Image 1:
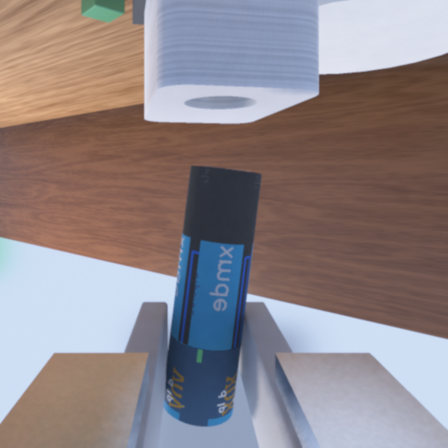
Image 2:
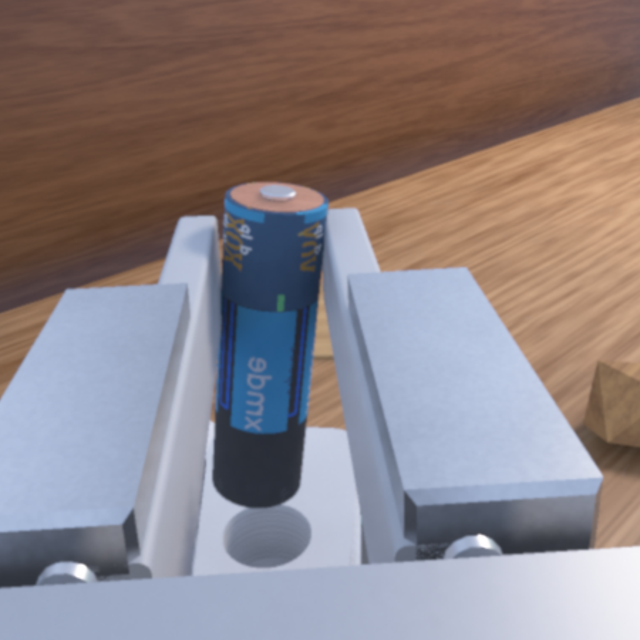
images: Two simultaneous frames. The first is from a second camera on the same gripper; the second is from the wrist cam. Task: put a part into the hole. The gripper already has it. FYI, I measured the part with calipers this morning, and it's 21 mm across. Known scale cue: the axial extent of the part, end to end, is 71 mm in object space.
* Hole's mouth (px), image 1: x=220, y=103
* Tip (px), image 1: x=226, y=169
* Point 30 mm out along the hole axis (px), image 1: x=220, y=201
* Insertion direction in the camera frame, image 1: [0.00, -1.00, 0.00]
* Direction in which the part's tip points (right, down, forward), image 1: [0.12, -0.99, 0.00]
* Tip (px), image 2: x=256, y=479
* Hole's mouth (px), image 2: x=267, y=534
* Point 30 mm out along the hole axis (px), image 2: x=259, y=433
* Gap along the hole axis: 20 mm
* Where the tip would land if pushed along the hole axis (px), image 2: x=261, y=546
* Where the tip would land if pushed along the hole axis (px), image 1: x=226, y=100
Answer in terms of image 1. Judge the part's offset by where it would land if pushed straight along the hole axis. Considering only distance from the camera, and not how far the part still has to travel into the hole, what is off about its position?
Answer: It is too close to the camera
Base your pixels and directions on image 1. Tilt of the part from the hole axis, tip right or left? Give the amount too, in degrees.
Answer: Right, 7°
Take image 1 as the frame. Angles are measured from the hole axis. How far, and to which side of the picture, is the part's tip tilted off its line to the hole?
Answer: 7° to the right
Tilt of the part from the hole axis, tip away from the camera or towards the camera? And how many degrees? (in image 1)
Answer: Away, 1°
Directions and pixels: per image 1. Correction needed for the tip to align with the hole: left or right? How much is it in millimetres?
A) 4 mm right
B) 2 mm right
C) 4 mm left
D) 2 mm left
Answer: D
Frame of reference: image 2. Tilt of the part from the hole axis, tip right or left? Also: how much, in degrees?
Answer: Left, 7°
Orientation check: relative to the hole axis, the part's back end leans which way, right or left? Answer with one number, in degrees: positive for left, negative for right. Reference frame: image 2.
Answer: -7
